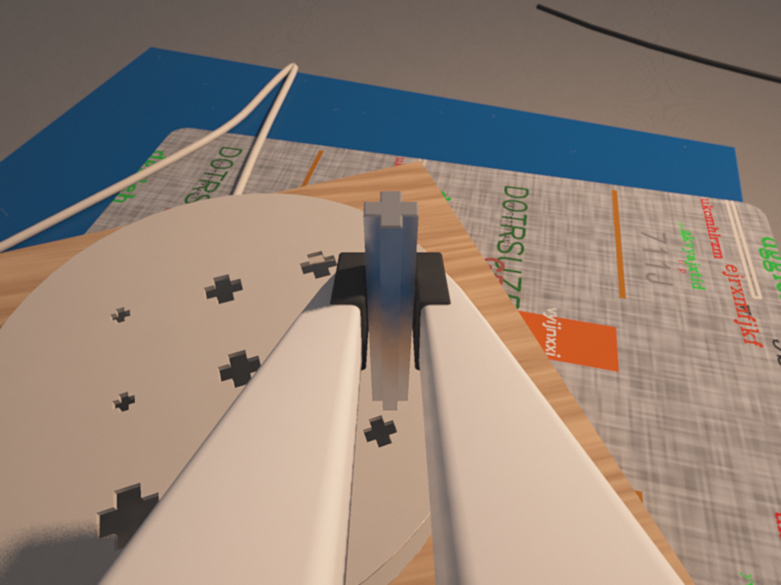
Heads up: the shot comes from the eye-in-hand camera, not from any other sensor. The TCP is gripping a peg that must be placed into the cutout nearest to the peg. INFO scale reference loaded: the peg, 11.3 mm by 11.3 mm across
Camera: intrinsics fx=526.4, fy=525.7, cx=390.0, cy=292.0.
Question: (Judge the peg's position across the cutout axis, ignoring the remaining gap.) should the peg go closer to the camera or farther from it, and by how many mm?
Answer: farther from the camera, 3.5 mm

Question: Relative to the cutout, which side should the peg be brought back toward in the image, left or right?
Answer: Left

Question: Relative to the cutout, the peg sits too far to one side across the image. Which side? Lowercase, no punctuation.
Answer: right

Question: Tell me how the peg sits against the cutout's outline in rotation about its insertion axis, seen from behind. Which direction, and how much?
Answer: Clockwise, 19.7 degrees

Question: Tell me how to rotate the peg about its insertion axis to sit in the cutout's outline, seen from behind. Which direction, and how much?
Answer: Counterclockwise, 19.7 degrees

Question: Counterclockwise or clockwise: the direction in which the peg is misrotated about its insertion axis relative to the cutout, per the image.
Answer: clockwise
